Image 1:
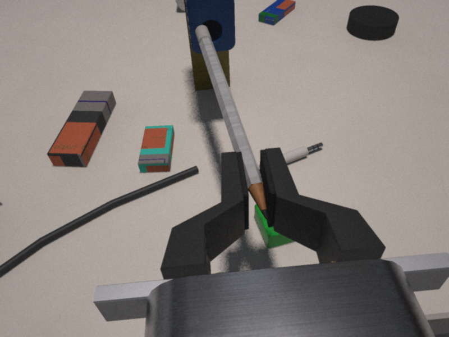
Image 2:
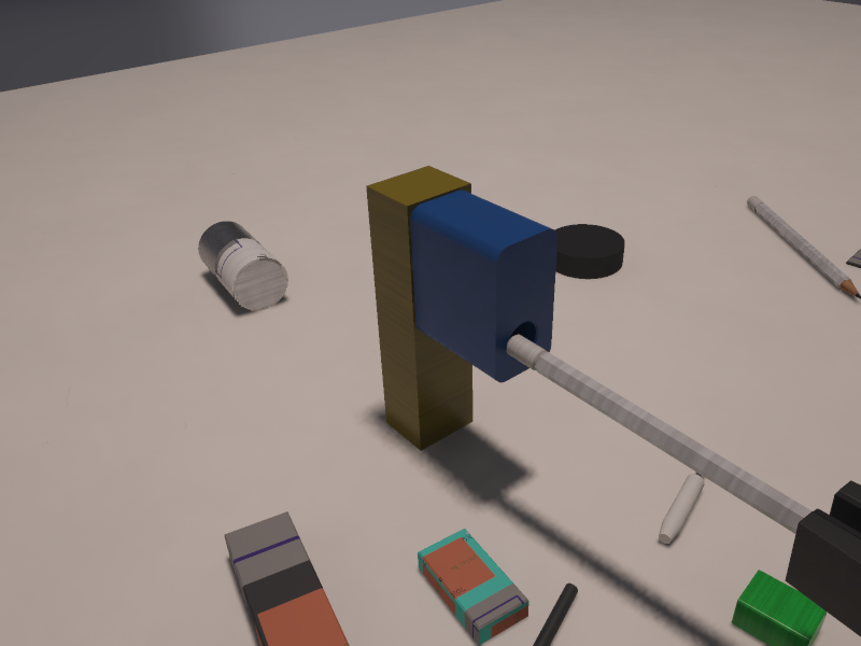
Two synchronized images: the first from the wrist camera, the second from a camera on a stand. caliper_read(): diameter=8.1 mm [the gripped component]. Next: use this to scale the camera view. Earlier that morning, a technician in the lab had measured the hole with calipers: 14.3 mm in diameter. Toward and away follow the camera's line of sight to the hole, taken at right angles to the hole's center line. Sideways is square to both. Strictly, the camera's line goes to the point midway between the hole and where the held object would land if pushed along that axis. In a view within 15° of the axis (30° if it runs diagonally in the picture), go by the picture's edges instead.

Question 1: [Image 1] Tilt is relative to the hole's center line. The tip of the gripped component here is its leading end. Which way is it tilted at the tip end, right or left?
left

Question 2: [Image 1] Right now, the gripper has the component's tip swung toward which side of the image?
Left

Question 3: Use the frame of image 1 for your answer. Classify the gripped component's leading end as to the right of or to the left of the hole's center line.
Left

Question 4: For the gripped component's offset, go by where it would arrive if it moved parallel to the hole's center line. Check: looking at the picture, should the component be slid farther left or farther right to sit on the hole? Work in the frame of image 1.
Farther right

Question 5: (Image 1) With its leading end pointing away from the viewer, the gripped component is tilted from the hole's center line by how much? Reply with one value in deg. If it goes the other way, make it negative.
-7

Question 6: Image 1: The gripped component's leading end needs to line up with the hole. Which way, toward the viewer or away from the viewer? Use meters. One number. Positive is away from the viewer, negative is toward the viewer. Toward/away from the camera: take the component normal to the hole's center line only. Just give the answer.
+0.0026

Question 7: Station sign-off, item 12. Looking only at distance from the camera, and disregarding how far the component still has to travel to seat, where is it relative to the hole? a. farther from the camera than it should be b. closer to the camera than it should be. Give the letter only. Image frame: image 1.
b

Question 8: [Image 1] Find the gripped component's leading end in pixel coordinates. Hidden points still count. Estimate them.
[201, 30]

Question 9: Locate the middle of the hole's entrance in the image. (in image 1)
[211, 31]

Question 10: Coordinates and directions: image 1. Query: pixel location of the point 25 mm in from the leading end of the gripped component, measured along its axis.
[209, 54]

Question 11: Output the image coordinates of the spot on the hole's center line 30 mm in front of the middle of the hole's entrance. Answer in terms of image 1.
[216, 56]

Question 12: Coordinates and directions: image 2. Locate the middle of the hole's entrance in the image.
[523, 340]

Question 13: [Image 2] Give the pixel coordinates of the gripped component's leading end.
[511, 343]

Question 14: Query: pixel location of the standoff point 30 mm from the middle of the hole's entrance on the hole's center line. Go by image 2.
[586, 378]

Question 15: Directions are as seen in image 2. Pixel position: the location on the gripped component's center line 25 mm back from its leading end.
[568, 378]

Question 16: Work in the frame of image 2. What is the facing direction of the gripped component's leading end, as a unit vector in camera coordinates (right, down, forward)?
[-0.70, -0.45, 0.56]

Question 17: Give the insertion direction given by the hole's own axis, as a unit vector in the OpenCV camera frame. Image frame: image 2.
[-0.63, -0.40, 0.67]

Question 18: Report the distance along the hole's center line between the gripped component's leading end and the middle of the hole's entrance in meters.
0.0006 m

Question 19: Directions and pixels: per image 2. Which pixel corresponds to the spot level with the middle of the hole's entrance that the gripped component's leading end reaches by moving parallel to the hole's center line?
[510, 342]

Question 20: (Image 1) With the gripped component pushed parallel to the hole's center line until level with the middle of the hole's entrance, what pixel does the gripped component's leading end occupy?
[201, 29]

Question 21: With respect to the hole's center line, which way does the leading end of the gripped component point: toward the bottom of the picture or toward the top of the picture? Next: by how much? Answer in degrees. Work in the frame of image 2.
Up, 1°
